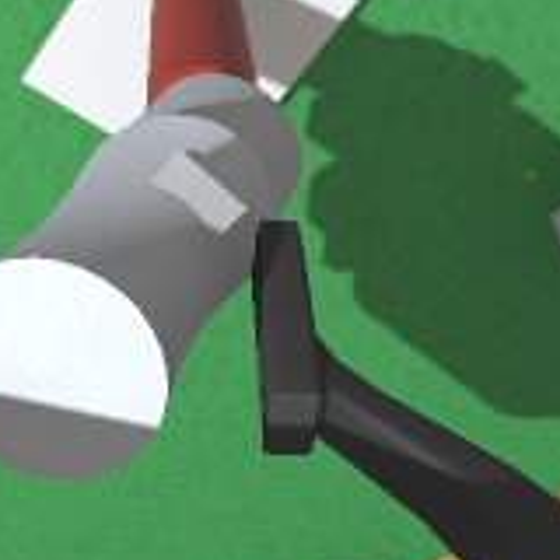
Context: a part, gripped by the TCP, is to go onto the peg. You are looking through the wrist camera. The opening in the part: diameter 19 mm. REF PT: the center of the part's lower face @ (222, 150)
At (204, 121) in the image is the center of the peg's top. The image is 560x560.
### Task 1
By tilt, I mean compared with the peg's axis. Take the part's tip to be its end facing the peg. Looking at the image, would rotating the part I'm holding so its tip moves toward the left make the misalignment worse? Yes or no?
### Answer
No
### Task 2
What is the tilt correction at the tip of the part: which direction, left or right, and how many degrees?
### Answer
Left, 21°
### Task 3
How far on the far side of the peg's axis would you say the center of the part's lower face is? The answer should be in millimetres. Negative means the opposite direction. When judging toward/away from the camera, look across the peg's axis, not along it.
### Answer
0
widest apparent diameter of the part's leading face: 165 px
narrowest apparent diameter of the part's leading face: 139 px
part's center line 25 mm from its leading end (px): (158, 231)
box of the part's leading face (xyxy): [146, 73, 302, 223]
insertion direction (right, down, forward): [0.09, -0.56, 0.83]
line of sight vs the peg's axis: 25°
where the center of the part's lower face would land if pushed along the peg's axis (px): (219, 119)
